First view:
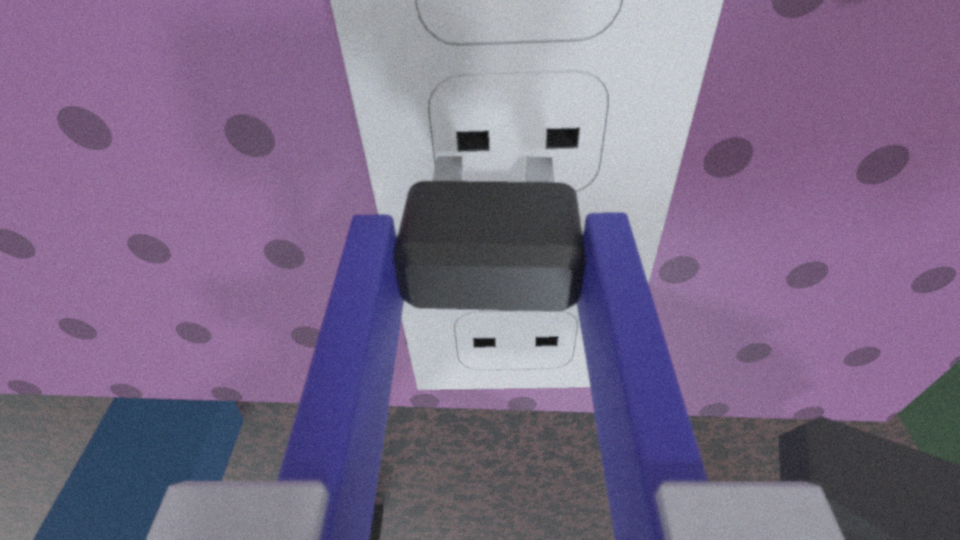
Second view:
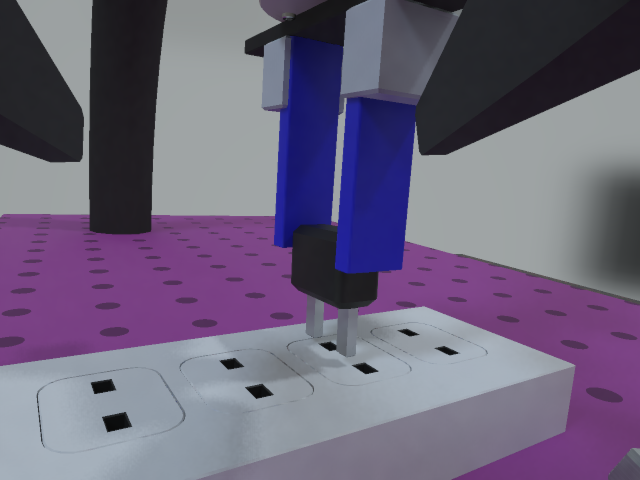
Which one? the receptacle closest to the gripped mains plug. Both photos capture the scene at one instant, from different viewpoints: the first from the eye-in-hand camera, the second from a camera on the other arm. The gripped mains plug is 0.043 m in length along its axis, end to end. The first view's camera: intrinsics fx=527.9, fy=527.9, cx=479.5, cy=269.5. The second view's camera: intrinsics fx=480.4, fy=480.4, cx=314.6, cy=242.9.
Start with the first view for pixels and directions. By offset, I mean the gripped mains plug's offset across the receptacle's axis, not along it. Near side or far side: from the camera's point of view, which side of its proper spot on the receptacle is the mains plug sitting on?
Far side
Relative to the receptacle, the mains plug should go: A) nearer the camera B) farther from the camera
A
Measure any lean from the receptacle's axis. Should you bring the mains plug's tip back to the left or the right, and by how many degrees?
The left, 2°
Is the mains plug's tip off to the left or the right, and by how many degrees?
The right, 2°
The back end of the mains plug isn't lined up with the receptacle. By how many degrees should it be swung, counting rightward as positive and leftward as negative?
+2°
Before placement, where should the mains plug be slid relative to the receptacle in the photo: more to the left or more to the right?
It should be slid more to the right.
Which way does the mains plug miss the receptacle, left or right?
left
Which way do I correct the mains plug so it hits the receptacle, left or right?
right
